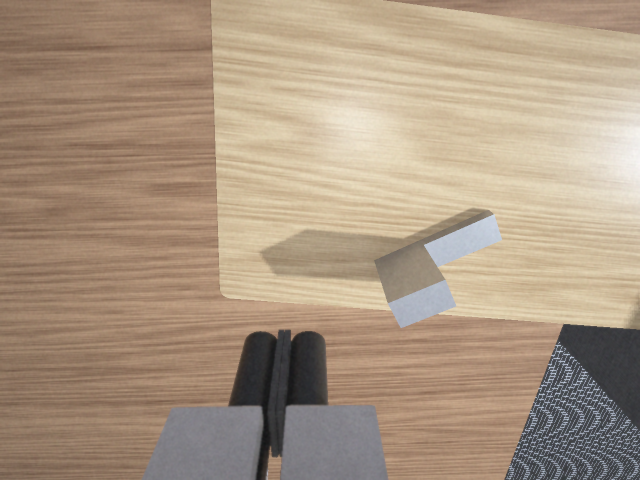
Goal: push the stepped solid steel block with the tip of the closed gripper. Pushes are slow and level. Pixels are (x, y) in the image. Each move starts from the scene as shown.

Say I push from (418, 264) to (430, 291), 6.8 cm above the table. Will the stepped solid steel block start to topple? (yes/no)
yes

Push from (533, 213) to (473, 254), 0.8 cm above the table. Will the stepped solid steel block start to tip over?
No

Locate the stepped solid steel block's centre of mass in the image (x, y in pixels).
(420, 273)
